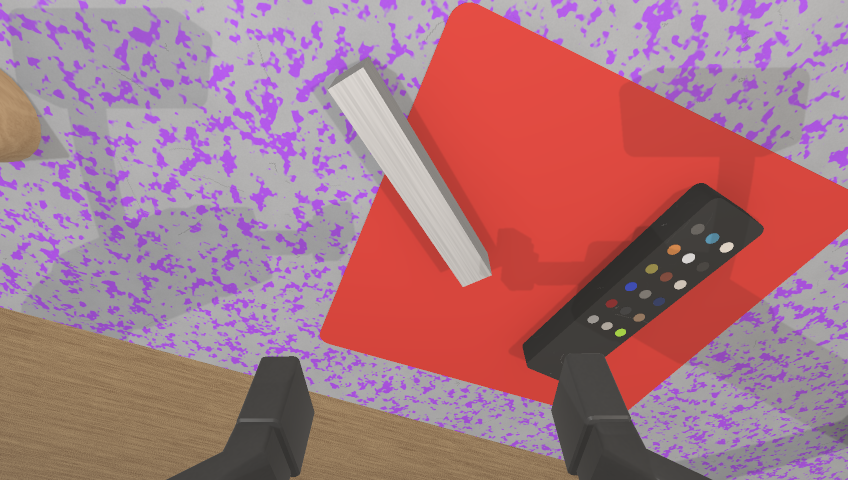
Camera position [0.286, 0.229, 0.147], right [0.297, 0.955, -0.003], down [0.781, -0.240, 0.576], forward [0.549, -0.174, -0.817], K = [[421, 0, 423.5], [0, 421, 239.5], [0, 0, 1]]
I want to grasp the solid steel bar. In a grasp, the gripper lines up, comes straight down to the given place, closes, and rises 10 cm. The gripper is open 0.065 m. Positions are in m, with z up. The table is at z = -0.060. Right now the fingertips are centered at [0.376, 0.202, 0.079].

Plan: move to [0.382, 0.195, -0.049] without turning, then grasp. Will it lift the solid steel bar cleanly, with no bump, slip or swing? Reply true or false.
true

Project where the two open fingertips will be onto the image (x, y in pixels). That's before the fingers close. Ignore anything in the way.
[356, 183] and [481, 181]

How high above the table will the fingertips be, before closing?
0.011 m

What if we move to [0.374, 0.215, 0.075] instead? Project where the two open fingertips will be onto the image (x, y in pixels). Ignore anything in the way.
[352, 358] and [601, 355]

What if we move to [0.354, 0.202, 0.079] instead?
[264, 329] and [545, 326]

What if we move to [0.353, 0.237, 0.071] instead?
[405, 268] and [686, 264]

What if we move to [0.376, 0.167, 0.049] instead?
[231, 327] and [425, 325]

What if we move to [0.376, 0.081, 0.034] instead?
[59, 342] and [221, 340]

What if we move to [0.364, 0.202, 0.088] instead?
[275, 387] and [560, 384]

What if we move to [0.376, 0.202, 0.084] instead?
[303, 402] and [562, 400]
